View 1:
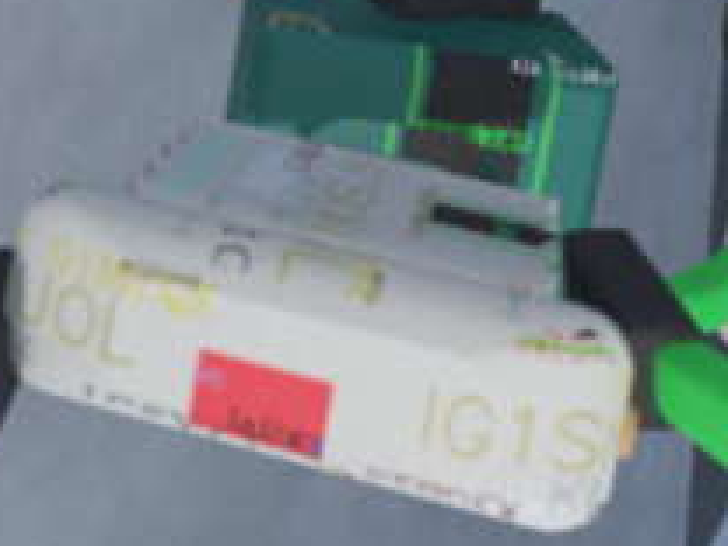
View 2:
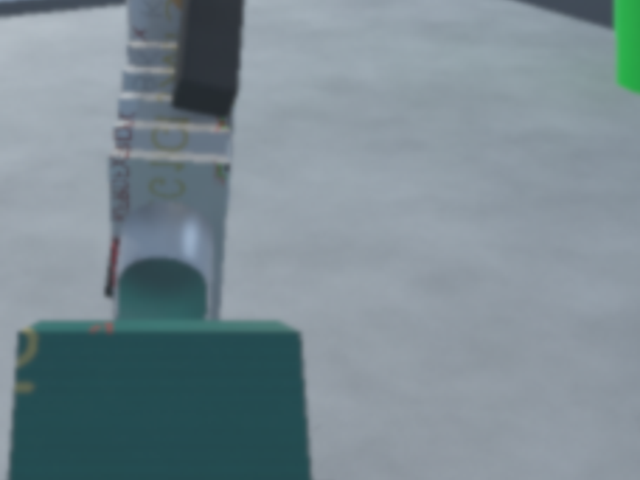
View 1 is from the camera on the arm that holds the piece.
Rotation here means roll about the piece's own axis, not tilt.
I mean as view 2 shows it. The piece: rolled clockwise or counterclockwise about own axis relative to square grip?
counterclockwise
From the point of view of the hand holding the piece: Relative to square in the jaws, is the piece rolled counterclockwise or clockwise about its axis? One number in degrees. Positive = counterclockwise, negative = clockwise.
-12
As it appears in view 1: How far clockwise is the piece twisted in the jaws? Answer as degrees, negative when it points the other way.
12
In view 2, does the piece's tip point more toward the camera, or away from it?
toward
